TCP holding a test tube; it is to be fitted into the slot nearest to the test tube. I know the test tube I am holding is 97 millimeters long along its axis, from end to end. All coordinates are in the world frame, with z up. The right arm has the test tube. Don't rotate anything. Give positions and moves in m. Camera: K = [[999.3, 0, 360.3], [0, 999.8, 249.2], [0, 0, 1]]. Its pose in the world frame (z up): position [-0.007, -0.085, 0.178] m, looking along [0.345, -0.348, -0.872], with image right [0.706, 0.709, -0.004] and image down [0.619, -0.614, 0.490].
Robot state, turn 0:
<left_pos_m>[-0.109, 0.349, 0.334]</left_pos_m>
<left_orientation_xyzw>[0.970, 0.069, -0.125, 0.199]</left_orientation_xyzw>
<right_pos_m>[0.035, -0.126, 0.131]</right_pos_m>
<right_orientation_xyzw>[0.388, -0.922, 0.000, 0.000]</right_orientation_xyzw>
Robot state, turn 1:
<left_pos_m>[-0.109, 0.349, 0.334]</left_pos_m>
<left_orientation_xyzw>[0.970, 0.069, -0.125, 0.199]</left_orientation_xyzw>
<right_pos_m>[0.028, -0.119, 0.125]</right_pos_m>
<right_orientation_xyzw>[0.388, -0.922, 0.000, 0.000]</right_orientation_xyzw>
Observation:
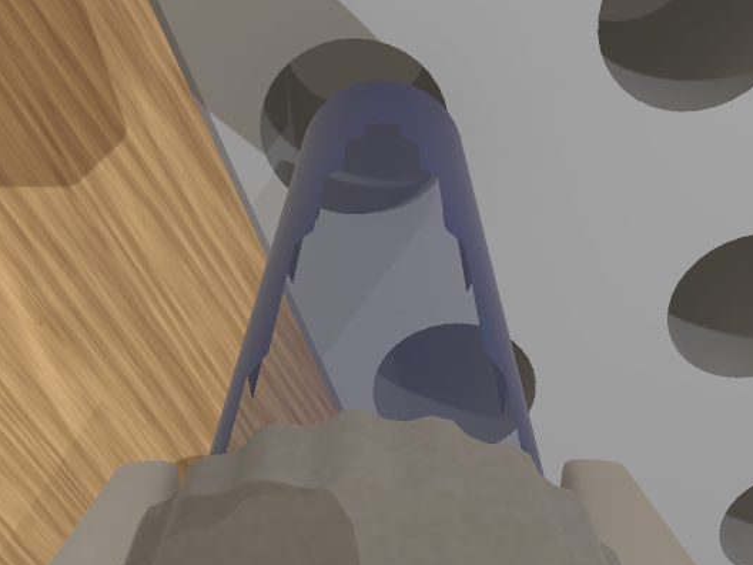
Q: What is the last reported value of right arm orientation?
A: [0.388, -0.922, 0.000, 0.000]
